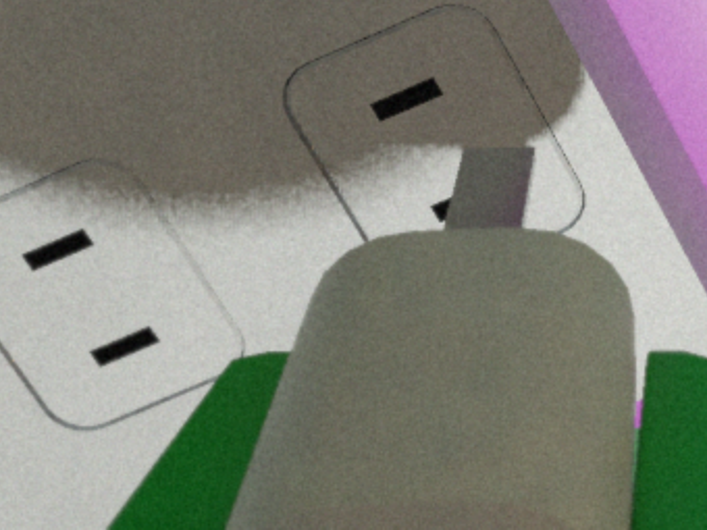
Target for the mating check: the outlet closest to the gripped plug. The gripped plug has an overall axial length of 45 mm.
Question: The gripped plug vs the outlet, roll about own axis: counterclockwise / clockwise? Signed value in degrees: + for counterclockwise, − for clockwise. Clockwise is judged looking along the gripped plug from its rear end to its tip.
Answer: -24.3

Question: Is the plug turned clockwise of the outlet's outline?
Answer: Yes.

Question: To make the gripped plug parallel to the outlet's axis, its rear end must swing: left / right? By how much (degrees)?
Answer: 1.4° left

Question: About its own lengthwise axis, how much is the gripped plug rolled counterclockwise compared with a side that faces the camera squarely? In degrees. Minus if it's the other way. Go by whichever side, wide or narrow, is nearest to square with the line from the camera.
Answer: +11.8

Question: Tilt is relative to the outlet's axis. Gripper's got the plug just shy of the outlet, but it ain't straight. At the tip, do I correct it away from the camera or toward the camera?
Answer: Away

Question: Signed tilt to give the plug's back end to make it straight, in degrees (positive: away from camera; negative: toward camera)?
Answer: -3.3°

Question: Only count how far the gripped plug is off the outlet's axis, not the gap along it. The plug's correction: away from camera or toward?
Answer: Away from the camera.

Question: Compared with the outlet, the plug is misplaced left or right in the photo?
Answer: Right

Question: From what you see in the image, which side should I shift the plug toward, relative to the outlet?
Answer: The left

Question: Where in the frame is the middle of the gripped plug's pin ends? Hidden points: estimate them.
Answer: (504, 211)

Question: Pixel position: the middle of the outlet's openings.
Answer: (436, 151)

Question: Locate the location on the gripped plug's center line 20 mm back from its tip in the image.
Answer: (471, 382)

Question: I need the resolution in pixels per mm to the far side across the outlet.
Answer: 8.9

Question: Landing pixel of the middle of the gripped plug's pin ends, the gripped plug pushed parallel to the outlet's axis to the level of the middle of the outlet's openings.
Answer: (521, 133)

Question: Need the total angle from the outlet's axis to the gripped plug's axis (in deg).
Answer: 3.6
